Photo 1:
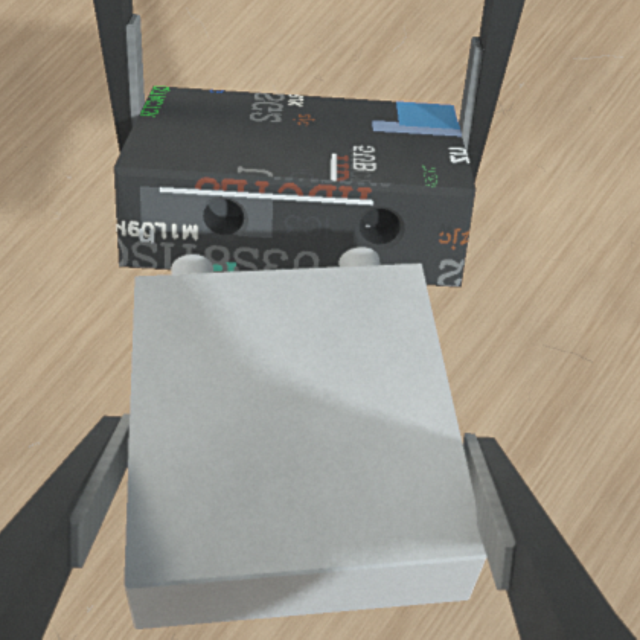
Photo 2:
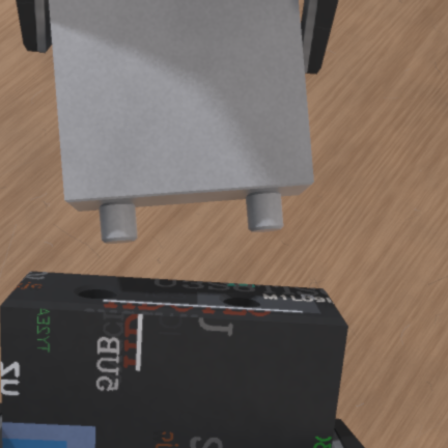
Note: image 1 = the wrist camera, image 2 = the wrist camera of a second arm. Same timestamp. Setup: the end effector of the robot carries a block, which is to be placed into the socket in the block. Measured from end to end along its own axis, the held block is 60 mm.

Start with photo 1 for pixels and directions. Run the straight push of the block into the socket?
Not yet. Swing the block's rear end 9° to the left and 18° nearer to the camera, pivoting on its tip. Shift the block 0.39 cm to the right and 0.14 cm nearer to the camera. Then push it straight in.

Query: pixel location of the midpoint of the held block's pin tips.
(276, 262)

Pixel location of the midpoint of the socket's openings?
(301, 223)

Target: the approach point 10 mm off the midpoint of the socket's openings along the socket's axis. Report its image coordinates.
(299, 250)

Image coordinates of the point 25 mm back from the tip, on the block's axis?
(287, 380)

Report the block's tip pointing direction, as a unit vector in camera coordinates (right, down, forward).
[-0.11, -0.73, 0.67]

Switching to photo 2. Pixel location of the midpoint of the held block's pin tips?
(193, 236)

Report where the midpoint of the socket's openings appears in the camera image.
(170, 295)

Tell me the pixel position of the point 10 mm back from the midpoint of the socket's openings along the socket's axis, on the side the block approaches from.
(172, 248)

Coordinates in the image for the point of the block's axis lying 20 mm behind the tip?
(185, 137)

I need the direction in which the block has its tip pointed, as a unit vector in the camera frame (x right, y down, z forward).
[0.08, 1.00, -0.02]

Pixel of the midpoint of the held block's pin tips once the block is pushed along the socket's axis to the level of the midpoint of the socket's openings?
(189, 294)

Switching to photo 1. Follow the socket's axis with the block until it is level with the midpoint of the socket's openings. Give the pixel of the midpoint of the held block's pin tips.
(280, 228)

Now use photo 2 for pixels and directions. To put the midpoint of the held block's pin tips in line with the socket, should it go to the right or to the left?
Left

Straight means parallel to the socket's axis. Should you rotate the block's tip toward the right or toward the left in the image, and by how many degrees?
Toward the left, 8°

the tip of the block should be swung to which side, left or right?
left
